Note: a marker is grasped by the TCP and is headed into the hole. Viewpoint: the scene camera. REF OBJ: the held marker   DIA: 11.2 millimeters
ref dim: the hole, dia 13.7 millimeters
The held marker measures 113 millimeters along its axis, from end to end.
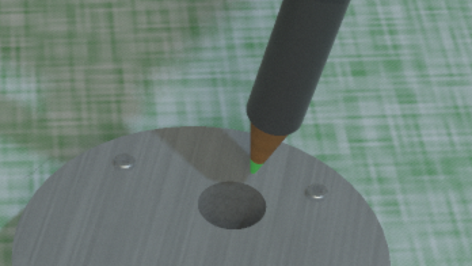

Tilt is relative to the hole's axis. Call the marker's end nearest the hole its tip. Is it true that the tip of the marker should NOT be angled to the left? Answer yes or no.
yes
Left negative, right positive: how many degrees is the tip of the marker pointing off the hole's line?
-10°
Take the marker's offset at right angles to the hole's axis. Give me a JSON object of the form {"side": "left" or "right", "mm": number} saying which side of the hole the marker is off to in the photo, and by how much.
{"side": "right", "mm": 3.6}
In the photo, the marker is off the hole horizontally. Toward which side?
The right side
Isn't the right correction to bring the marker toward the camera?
Yes
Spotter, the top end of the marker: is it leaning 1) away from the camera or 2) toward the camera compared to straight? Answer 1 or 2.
2
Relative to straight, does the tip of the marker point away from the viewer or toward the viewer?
away
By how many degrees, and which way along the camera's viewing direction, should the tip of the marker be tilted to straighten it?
8° toward the camera
